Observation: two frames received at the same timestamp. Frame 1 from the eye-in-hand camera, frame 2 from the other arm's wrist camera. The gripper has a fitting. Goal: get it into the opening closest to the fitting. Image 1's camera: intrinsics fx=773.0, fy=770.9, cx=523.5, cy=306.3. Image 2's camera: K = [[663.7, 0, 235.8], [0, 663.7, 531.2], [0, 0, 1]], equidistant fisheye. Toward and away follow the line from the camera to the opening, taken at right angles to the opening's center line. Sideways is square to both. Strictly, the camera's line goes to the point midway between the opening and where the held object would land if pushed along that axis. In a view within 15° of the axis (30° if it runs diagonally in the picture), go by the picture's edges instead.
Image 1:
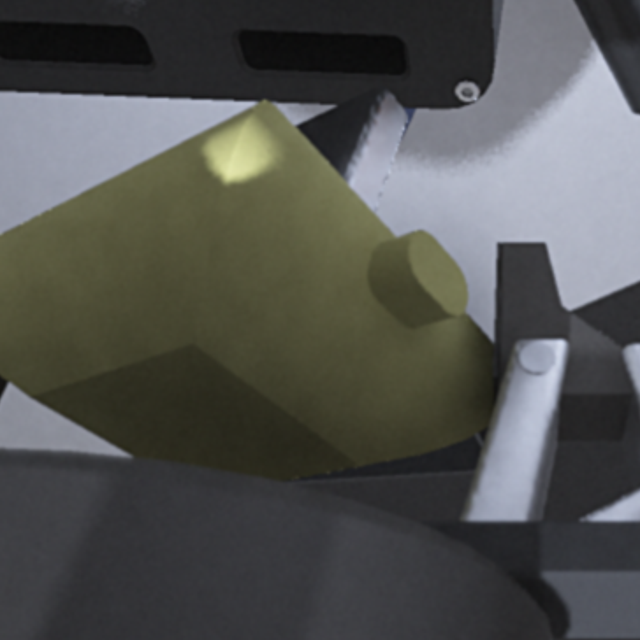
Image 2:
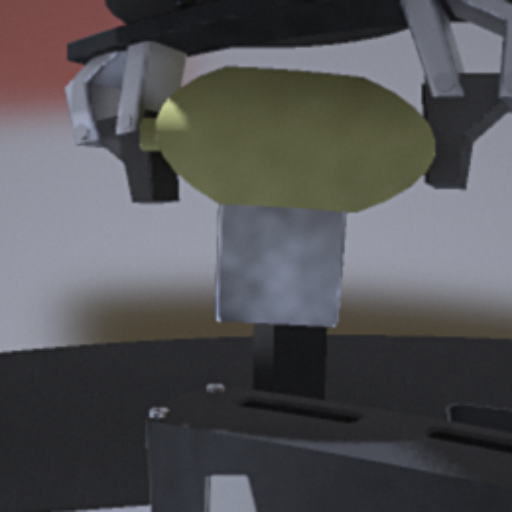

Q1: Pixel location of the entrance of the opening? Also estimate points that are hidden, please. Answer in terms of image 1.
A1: x=322, y=56
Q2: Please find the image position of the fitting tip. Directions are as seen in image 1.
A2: x=330, y=129
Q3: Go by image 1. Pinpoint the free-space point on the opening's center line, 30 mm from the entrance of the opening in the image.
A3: x=283, y=157
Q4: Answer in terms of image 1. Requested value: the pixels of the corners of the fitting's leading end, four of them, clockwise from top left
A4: x=257, y=143, x=383, y=83, x=408, y=115, x=283, y=170
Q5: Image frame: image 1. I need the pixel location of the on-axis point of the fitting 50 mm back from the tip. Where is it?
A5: x=231, y=356
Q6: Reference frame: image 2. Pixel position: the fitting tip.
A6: x=275, y=321
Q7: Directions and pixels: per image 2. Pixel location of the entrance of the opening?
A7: x=297, y=408
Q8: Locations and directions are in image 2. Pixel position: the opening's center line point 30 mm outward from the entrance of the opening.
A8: x=300, y=294
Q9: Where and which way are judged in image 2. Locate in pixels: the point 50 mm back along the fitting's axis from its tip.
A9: x=286, y=126
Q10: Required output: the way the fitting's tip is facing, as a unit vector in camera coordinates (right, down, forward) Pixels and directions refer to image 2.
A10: [-0.04, 0.87, 0.49]
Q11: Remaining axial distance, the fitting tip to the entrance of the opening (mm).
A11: 22.6 mm
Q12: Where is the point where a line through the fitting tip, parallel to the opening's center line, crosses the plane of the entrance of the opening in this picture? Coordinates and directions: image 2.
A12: x=274, y=405
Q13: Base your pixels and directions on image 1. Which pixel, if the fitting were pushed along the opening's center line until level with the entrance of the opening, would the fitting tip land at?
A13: x=355, y=56
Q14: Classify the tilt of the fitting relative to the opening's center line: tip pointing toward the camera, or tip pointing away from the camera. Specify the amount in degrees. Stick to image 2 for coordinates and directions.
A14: away, 2 deg
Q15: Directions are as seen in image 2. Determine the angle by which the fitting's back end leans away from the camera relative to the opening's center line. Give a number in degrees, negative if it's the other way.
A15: -2
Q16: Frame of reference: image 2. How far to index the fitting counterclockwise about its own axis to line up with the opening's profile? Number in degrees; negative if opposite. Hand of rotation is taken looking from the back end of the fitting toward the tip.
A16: -30
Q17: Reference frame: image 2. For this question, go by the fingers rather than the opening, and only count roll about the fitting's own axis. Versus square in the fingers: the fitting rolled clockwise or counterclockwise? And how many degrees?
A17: counterclockwise, 30 deg
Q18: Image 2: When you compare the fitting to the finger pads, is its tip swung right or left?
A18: left
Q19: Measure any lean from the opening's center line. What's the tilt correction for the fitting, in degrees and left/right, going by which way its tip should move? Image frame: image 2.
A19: 3° right
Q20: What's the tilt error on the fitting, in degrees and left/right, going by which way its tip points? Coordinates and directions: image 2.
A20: 3° left
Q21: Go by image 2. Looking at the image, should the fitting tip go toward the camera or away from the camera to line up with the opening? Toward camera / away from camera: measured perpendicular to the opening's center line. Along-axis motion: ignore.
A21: toward
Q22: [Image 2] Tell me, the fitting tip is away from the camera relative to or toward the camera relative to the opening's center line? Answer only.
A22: away
